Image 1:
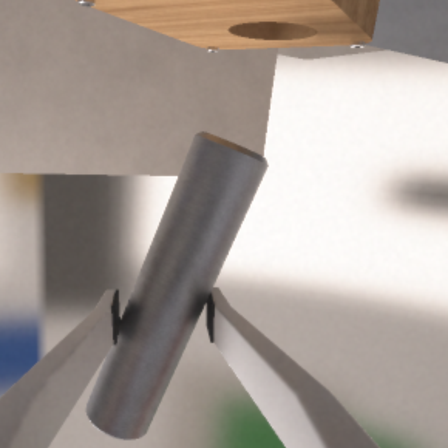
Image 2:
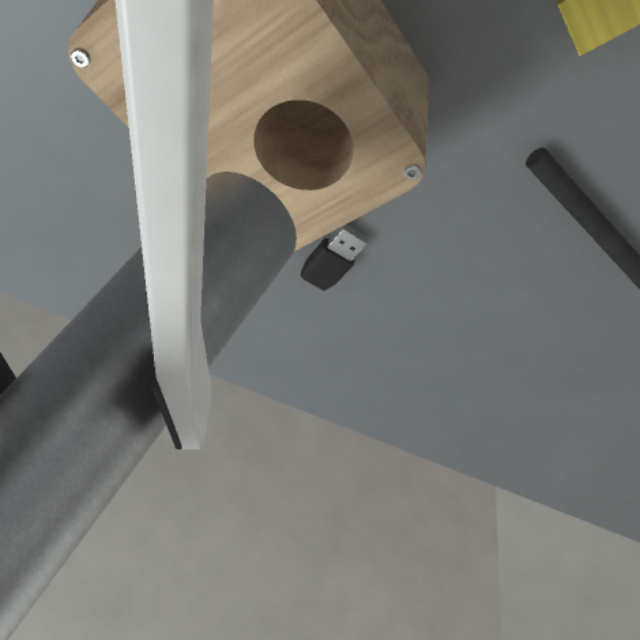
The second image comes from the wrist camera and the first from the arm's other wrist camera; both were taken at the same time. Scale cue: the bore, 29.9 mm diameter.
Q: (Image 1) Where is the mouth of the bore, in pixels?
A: [272, 31]
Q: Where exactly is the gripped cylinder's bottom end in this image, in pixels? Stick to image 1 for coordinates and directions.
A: [234, 144]
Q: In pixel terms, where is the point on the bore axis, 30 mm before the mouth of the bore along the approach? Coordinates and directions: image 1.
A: [259, 125]
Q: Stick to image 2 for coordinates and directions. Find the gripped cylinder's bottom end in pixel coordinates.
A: [249, 217]
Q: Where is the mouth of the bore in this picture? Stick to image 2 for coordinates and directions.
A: [303, 147]
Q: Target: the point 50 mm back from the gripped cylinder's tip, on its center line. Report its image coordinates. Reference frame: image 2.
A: [142, 345]
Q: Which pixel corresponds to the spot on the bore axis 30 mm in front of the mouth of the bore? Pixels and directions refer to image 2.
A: [288, 209]
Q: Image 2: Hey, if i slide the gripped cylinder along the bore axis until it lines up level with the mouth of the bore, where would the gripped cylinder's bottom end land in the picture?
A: [272, 139]
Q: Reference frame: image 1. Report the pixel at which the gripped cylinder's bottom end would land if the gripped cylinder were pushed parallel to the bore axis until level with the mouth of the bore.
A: [247, 28]
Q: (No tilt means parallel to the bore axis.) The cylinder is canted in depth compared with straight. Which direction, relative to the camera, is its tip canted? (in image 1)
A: Away from the camera
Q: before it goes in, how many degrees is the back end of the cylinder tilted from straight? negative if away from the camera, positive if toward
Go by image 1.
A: +4°
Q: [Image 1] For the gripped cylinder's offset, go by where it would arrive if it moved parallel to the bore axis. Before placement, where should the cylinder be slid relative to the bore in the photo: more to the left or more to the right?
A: It should be slid more to the right.
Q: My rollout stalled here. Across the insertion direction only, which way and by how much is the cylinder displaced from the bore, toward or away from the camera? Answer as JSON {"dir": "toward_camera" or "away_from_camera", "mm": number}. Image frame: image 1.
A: {"dir": "toward_camera", "mm": 4}
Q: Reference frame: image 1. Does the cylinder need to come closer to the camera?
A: No.
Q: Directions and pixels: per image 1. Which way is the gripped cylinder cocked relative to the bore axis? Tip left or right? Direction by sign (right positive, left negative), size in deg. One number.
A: 18
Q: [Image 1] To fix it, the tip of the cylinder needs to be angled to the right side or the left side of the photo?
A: It needs to be angled to the left side.
